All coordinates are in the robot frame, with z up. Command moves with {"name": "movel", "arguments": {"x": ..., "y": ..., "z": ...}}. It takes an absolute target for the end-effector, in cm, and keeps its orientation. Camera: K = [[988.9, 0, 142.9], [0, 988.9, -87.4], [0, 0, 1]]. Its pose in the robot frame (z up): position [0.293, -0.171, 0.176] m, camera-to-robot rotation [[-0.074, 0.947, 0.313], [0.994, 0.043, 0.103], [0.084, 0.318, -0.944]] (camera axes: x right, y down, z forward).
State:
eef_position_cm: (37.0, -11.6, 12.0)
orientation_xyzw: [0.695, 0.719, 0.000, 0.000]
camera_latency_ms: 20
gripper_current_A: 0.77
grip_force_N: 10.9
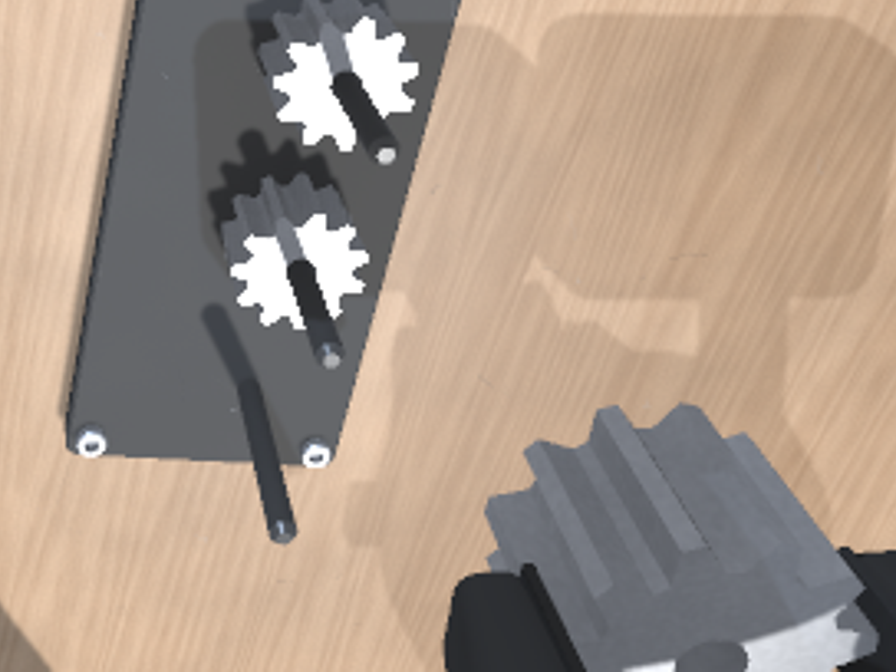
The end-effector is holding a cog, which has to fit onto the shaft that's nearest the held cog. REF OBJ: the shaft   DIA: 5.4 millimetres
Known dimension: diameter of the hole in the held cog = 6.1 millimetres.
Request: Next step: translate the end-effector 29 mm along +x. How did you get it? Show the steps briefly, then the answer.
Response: Now at (37.0, -11.6, 12.0)
Move by (2.9, 0.0, 0.0)
x: 37.0 + 2.9 = 39.9
y: -11.6 + 0.0 = -11.6
z: 12.0 + 0.0 = 12.0
So: {"name": "movel", "arguments": {"x": 39.9, "y": -11.6, "z": 12.0}}
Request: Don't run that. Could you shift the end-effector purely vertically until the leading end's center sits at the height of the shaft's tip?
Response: {"name": "movel", "arguments": {"x": 37.0, "y": -11.6, "z": 5.2}}
